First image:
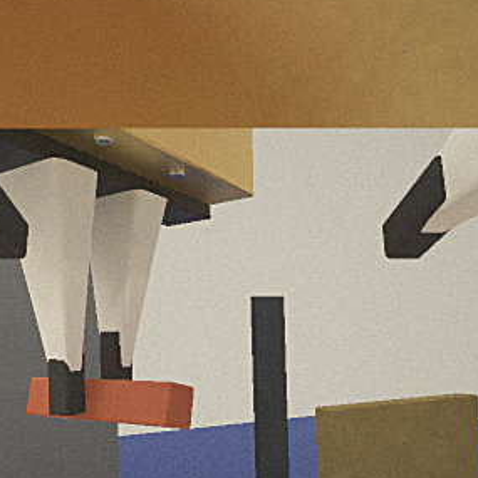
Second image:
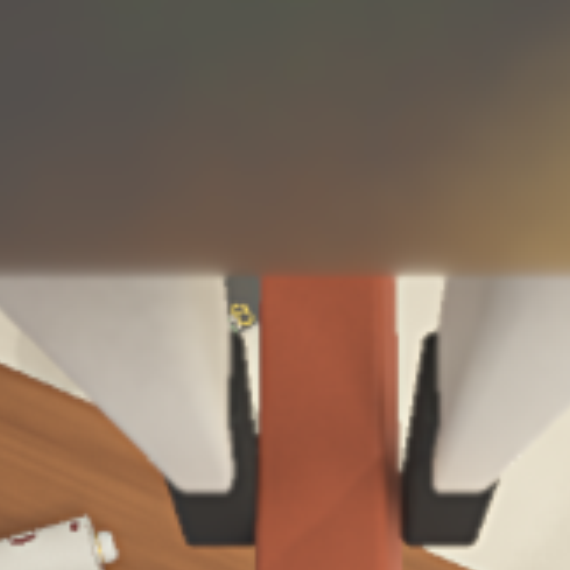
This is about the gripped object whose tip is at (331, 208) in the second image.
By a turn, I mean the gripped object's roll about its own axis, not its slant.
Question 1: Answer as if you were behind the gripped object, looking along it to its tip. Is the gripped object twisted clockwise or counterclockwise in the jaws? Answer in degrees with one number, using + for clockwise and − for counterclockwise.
-12
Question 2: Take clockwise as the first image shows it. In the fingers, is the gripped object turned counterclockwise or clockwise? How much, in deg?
12° clockwise
